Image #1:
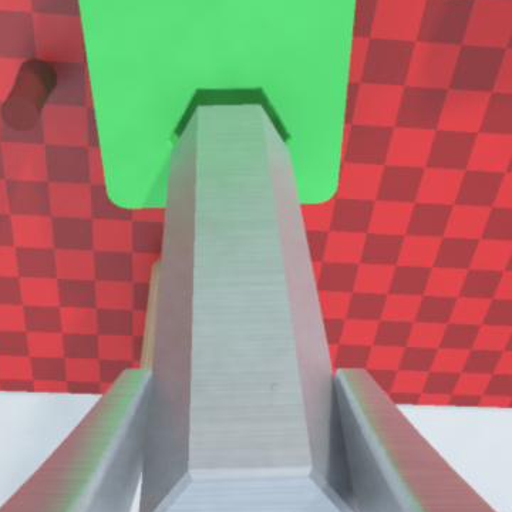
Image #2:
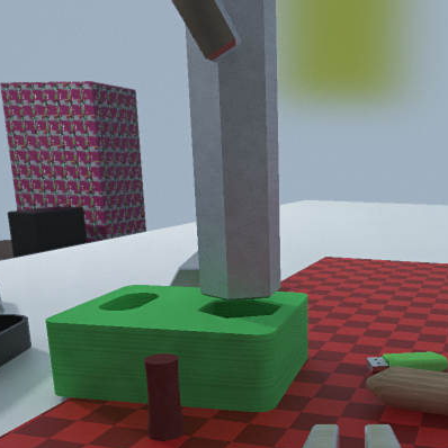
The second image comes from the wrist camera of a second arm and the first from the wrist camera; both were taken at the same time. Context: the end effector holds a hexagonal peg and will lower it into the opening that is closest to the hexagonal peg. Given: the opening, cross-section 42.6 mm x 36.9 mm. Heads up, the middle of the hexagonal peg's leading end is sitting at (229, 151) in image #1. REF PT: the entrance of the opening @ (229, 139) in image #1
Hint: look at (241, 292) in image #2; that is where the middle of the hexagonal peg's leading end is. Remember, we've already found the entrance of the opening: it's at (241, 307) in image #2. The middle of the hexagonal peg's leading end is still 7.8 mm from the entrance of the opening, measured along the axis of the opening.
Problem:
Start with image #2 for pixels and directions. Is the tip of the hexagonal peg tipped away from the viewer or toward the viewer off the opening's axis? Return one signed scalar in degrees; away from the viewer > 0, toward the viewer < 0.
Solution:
0
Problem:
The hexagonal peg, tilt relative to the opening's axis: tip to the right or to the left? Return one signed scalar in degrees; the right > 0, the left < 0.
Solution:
0
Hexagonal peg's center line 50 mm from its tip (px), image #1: (234, 235)
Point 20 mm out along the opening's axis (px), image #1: (230, 168)
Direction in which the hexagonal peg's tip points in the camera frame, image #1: [-0.03, -0.61, 0.79]
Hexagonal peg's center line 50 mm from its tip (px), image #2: (237, 190)
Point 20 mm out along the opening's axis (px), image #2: (240, 268)
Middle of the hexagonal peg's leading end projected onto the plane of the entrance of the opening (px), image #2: (242, 307)
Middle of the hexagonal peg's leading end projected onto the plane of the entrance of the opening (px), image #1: (229, 141)
